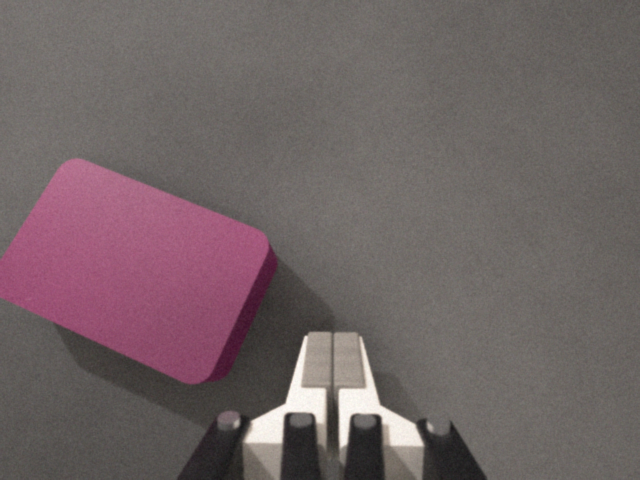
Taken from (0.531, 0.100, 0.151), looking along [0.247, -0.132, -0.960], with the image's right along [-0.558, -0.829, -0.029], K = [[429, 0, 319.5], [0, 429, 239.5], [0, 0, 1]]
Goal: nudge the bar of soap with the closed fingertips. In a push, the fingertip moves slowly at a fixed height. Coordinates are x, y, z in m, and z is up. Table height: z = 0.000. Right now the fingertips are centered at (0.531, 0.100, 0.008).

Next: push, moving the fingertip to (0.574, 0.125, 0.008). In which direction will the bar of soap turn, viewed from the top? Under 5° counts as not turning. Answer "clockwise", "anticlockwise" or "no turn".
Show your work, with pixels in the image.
The push goes from (333, 363) to (199, 297).
In the image, it goes mostly left.
The center of mass is at (145, 270). Projected to the push's height, it's at (149, 272).
The push's line passes through the center of mass.
Pushing left, through the center of mass, slides it with almost no turn.
Answer: no turn

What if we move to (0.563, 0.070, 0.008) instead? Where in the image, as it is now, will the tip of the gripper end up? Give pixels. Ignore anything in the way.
(351, 235)

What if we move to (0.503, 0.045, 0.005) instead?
(519, 341)

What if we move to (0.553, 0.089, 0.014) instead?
(321, 286)
